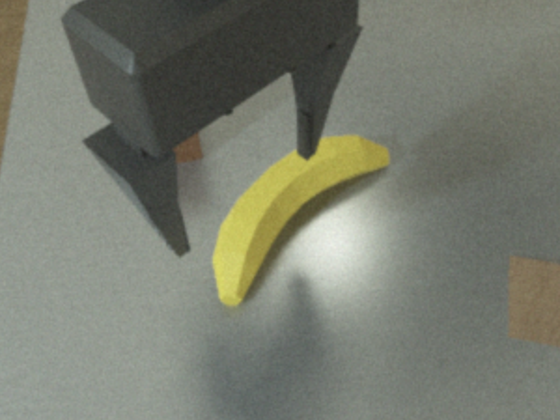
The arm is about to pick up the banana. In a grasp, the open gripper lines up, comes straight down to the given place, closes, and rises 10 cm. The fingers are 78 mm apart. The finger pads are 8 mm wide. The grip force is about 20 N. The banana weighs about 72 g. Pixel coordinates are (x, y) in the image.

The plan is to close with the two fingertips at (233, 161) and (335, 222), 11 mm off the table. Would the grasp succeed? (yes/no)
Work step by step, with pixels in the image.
Way in: clear.
The fingers overlap it by 18 mm from their tips.
Width at the pads: 32 mm
Once gripped, the pads press on it about 5° from head-on.
Weight: about 72 g
Center of mass: (289, 195), 6 mm horizontally from the middle of where it's gripped
The pads can hold that.
Answer: yes
